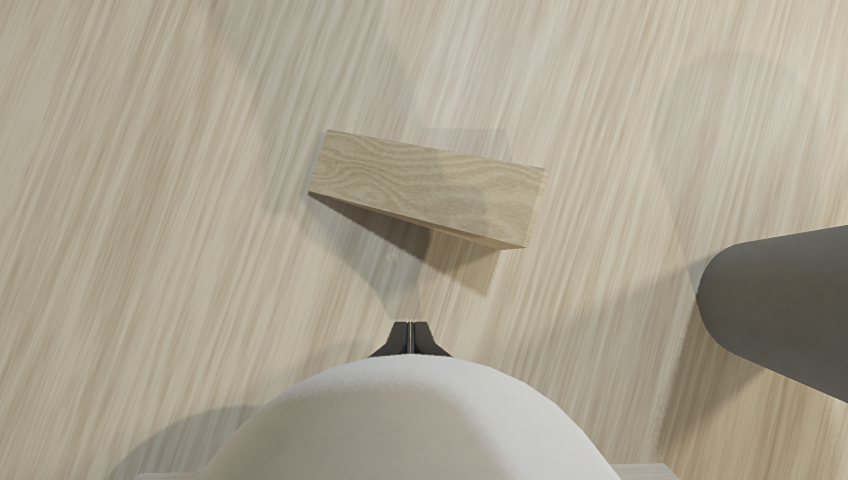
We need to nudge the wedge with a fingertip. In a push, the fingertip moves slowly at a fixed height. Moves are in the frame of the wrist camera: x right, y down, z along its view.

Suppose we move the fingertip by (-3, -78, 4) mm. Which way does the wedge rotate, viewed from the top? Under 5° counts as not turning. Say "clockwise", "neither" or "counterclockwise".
clockwise

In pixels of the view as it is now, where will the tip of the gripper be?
(403, 162)
